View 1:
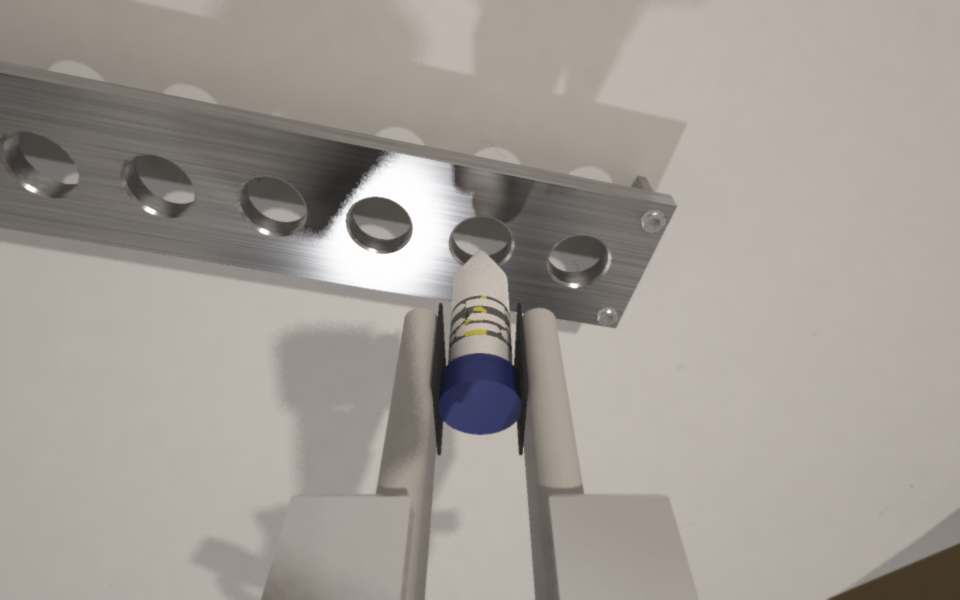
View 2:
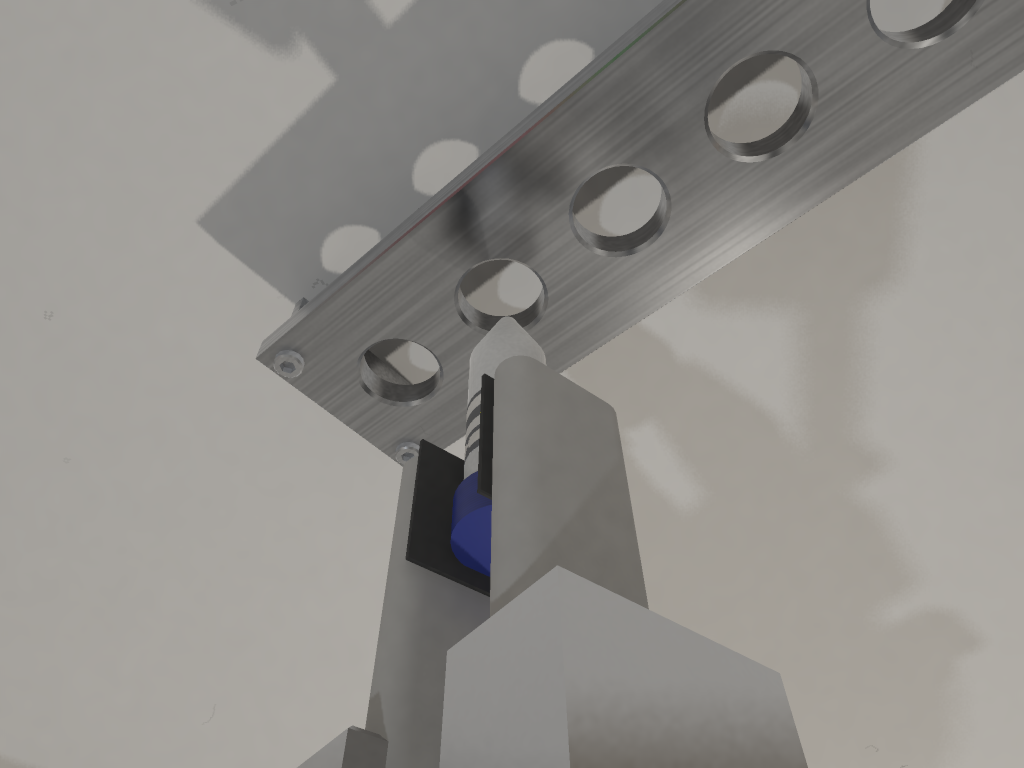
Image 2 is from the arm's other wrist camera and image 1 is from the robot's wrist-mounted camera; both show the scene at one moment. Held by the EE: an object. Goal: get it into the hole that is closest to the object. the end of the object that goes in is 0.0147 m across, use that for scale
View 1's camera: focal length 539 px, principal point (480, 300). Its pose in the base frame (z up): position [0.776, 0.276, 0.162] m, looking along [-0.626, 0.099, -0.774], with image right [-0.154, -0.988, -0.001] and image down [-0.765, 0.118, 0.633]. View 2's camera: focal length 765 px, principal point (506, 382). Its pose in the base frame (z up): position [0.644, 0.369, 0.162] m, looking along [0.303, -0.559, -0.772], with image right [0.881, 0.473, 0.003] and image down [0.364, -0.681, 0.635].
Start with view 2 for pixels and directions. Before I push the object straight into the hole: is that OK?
Yes. It's lined up and straight, so slide it straight in.
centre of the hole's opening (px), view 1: (481, 244)
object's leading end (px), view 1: (480, 255)
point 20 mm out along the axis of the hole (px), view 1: (481, 284)
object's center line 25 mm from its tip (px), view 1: (480, 311)
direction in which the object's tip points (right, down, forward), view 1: [0.00, -0.63, 0.78]
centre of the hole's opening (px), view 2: (501, 299)
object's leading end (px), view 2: (507, 323)
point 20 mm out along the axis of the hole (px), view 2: (500, 356)
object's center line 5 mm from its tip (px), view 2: (507, 338)
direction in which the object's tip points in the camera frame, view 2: [-0.01, -0.64, 0.77]
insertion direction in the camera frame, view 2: [0.00, -0.64, 0.77]
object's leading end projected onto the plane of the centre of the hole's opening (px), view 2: (507, 302)
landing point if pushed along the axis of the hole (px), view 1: (480, 240)
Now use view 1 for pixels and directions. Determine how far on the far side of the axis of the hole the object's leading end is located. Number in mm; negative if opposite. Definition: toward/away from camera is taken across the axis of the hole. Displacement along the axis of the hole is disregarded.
-1
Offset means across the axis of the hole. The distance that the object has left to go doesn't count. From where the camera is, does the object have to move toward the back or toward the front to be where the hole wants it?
back
